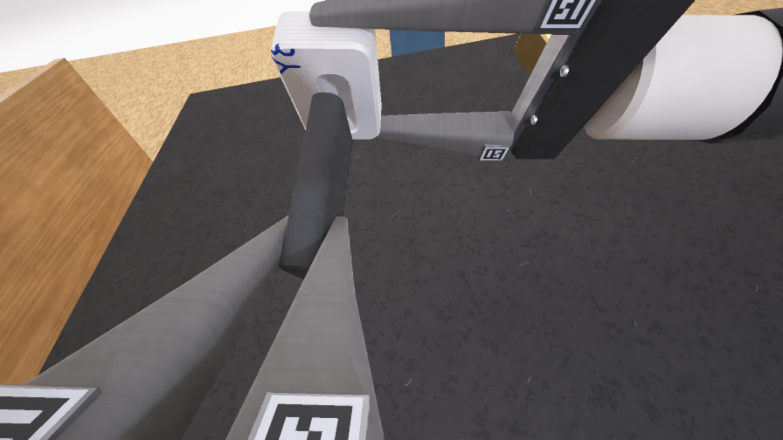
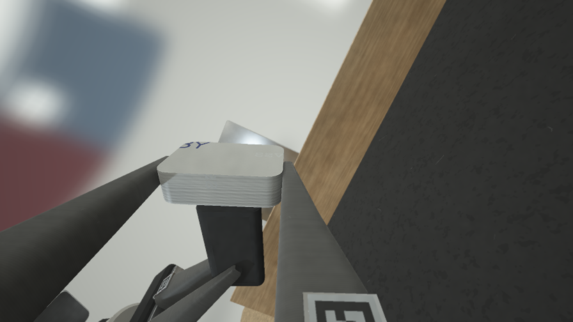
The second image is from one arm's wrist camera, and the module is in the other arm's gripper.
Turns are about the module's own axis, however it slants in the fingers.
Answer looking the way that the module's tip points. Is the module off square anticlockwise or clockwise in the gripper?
anticlockwise

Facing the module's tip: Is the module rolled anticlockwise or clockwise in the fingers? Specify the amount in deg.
2° clockwise

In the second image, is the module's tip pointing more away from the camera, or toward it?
toward
